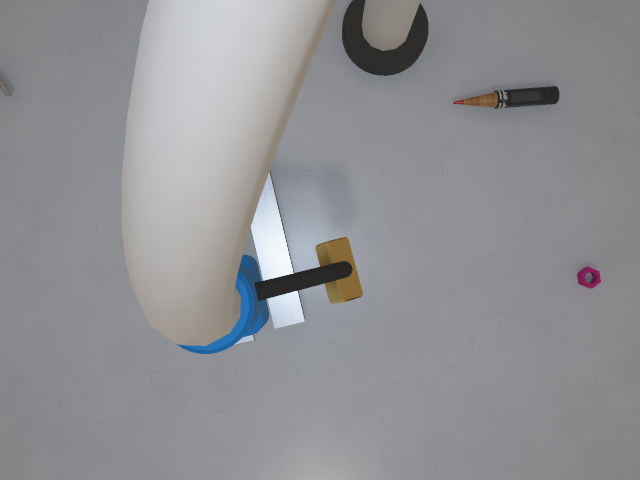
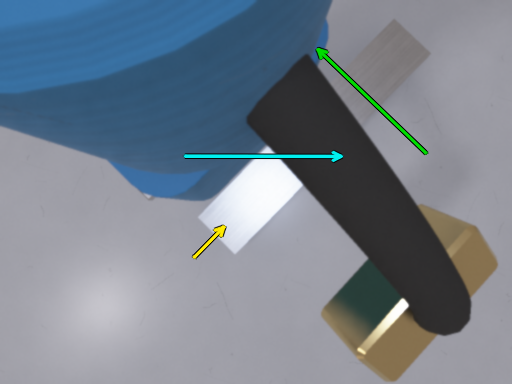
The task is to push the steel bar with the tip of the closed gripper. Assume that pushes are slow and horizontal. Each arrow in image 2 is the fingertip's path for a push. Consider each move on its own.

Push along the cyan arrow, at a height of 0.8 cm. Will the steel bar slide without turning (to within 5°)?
No

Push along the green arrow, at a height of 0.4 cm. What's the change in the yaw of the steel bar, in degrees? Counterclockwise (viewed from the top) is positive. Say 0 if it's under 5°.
37
